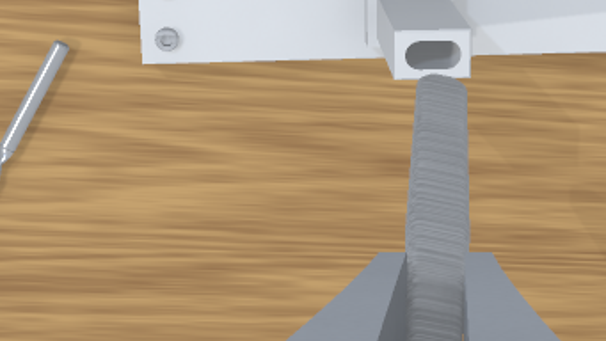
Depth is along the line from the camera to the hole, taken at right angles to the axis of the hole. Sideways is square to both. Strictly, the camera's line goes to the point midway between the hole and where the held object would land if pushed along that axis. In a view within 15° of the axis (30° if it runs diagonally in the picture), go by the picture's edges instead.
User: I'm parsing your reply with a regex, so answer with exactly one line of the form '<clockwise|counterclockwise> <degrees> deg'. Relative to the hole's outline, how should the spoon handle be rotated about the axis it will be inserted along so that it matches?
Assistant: counterclockwise 11.5 deg

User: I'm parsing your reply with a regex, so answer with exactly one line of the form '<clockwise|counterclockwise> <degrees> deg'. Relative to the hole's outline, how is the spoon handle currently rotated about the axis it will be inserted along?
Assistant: clockwise 11.5 deg

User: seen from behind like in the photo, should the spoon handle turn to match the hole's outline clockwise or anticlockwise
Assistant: anticlockwise

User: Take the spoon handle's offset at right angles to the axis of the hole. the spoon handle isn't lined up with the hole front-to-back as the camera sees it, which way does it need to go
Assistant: forward, toward the camera

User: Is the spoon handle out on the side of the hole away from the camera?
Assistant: Yes

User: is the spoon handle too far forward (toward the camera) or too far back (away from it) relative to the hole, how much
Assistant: too far back, 2 mm

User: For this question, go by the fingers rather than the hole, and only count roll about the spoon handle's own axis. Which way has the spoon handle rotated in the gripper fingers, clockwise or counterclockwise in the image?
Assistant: Clockwise

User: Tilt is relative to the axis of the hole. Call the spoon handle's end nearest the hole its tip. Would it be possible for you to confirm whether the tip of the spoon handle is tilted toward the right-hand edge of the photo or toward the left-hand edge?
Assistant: It is tilted toward the right-hand edge.

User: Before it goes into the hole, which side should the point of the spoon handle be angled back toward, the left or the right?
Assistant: It should be angled back toward the left.

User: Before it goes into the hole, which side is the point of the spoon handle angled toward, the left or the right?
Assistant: It's angled toward the right.
